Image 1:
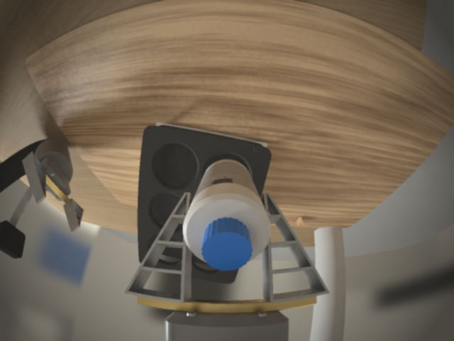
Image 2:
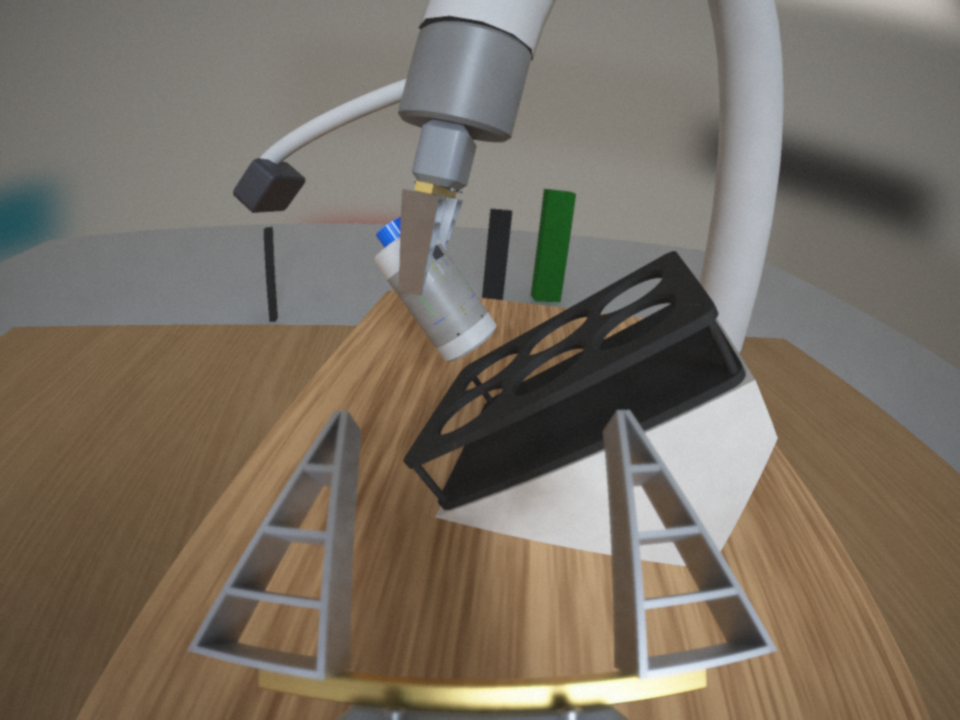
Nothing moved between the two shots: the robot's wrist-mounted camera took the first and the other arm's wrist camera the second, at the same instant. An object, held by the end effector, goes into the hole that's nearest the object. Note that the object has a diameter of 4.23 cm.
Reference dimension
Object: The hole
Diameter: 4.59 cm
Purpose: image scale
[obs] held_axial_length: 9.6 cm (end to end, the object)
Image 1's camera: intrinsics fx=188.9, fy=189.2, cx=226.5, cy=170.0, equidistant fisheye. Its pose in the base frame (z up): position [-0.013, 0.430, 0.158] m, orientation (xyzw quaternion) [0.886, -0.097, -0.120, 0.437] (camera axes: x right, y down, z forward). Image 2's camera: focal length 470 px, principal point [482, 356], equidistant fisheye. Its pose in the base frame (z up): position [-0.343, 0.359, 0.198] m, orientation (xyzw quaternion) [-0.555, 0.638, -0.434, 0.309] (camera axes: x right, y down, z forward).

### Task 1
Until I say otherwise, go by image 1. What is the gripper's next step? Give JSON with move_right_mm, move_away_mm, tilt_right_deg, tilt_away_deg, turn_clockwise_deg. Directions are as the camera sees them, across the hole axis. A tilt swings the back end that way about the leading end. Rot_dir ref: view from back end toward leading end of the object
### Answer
{"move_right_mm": 0.0, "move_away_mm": 0.3, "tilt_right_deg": 0, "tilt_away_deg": 0, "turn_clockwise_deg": 0}
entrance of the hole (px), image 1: [226, 176]
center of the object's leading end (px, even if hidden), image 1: [226, 182]
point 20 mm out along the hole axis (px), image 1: [226, 183]
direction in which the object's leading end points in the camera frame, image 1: [0.00, -0.24, 0.97]
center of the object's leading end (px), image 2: [471, 344]
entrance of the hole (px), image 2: [488, 367]
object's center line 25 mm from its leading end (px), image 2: [450, 313]
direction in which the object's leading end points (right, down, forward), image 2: [0.56, 0.80, 0.21]
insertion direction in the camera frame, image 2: [0.56, 0.80, 0.21]
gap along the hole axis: 20 mm
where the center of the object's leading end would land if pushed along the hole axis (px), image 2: [488, 368]
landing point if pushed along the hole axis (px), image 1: [226, 176]
